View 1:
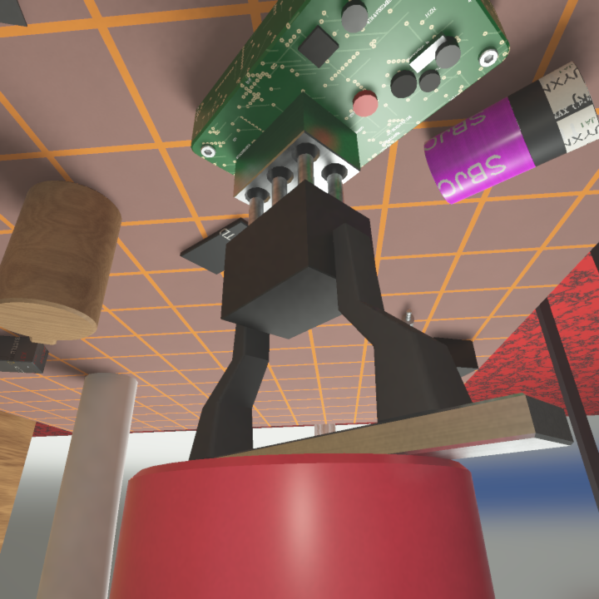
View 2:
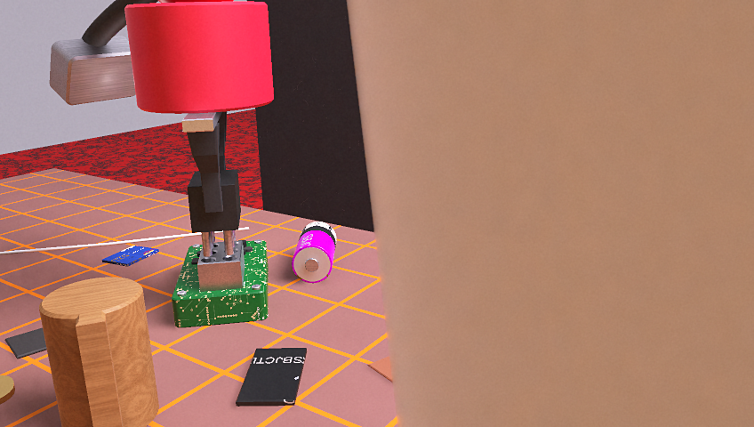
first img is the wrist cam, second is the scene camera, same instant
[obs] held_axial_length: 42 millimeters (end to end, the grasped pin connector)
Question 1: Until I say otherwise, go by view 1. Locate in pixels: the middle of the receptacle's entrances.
[294, 185]
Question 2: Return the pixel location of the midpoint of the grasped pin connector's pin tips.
[294, 190]
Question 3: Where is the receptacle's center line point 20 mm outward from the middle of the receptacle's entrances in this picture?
[295, 235]
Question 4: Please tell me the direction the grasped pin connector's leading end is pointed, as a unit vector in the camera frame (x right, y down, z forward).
[-0.03, -0.89, 0.46]
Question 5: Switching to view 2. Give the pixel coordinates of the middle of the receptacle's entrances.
[220, 251]
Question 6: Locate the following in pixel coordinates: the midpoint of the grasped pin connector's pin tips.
[220, 247]
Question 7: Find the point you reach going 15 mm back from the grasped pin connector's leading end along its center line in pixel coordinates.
[217, 222]
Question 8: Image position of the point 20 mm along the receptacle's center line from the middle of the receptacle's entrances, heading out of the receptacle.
[217, 218]
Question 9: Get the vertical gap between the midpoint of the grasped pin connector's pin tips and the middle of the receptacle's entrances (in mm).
2.6 mm
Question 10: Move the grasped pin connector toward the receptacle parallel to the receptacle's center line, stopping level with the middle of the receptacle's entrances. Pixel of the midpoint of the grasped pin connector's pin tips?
[220, 251]
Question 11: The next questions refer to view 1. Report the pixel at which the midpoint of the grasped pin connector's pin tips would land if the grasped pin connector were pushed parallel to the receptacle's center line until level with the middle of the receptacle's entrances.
[294, 184]
